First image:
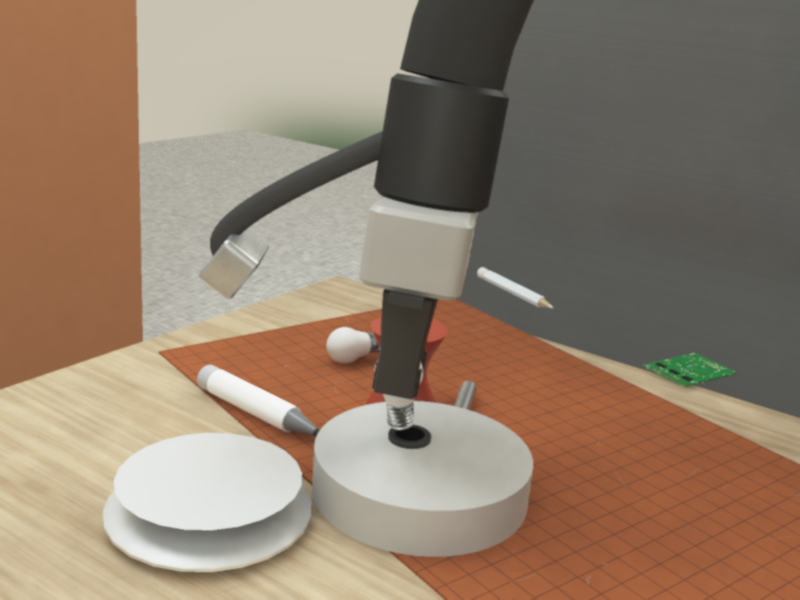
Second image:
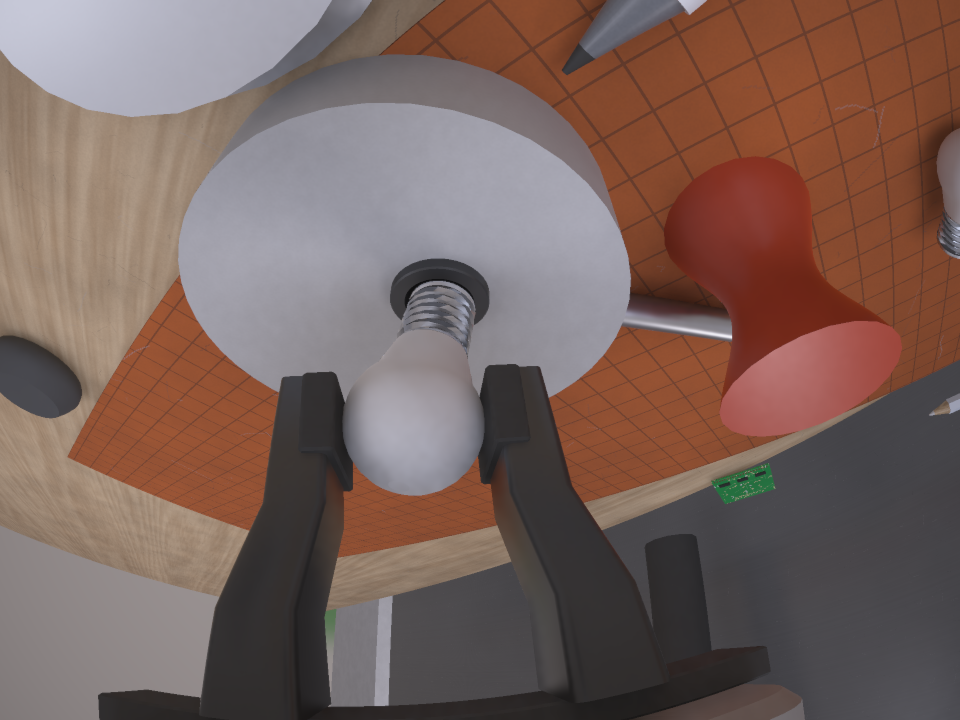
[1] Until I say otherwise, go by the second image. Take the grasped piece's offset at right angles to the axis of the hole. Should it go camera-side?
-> No.

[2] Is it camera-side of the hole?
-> Yes.

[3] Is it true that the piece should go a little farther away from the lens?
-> Yes

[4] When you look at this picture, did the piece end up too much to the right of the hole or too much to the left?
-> right

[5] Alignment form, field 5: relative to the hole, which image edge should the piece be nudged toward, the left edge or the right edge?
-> Left edge

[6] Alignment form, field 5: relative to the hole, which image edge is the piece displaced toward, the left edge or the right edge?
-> Right edge

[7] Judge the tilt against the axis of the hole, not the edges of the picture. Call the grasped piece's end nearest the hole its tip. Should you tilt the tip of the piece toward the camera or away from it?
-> toward

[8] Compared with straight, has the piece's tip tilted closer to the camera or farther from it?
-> Farther from the camera.

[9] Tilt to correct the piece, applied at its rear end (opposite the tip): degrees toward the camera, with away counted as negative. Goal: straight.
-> -5°

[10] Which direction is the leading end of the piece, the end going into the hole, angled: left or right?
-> right

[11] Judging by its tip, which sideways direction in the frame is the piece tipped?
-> Right
